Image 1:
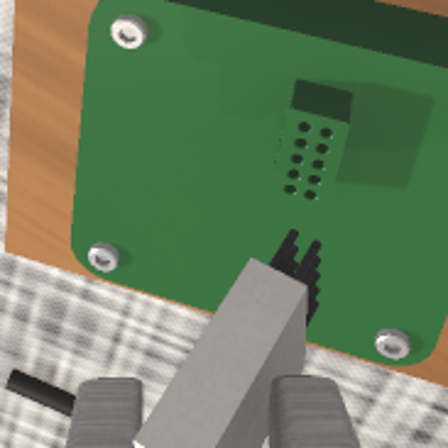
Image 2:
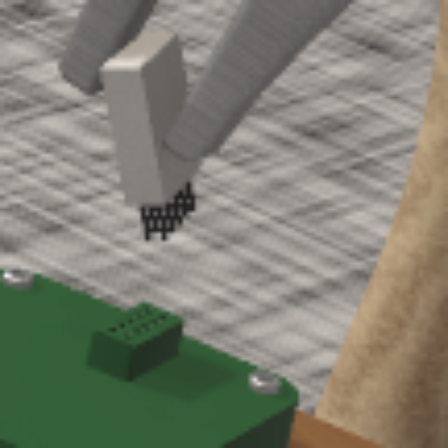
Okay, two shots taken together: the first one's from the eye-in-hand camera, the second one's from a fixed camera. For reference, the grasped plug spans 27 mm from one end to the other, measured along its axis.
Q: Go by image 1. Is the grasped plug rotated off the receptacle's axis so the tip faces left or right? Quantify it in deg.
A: Right, 19 degrees

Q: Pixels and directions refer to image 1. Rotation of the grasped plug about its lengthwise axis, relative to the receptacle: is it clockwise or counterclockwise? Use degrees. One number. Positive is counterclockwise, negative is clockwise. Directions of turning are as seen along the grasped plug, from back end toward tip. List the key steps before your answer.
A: Across its tip, its midline runs from (290, 260) to (320, 275)
Matched to the receptacle, that would run from (290, 259) to (320, 277)
So it's rolled about 7° counterclockwise
Final answer: 7

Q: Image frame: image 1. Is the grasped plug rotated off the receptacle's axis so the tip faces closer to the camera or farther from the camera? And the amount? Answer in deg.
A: Closer, 9 degrees
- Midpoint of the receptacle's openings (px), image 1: (308, 162)
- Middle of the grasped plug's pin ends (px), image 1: (305, 268)
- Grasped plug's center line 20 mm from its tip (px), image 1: (206, 435)
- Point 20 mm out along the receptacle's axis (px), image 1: (285, 297)
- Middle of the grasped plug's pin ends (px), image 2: (171, 224)
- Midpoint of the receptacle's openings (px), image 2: (139, 323)
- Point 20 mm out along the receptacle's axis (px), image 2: (167, 194)
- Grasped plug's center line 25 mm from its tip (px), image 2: (141, 59)
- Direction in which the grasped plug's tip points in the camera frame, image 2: [0.19, 0.93, 0.32]
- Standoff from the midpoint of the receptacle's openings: 15.9 mm
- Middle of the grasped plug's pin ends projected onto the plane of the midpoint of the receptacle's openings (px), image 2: (149, 326)
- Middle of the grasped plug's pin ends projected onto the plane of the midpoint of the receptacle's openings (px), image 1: (320, 163)
